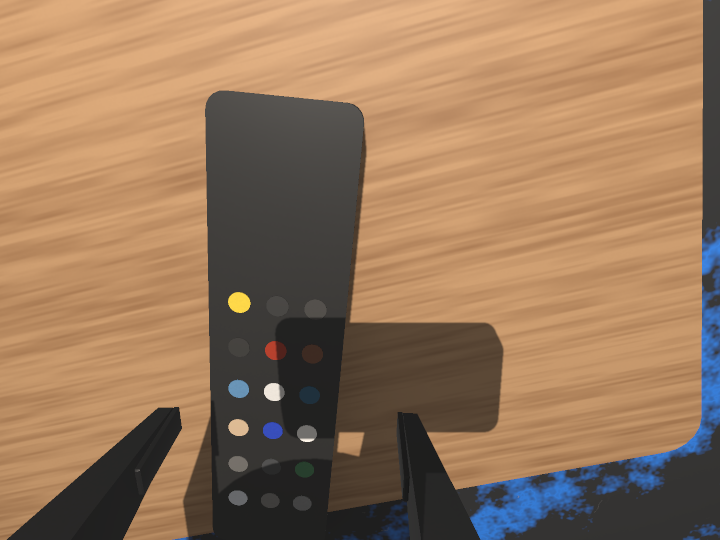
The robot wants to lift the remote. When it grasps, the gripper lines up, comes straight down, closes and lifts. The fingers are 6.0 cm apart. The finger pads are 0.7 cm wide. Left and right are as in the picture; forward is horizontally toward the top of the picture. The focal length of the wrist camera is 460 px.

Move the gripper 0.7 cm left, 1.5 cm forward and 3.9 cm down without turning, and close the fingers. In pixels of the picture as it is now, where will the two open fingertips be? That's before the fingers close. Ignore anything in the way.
(197, 310) and (369, 313)

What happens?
It's held firmly, and lifts cleanly.
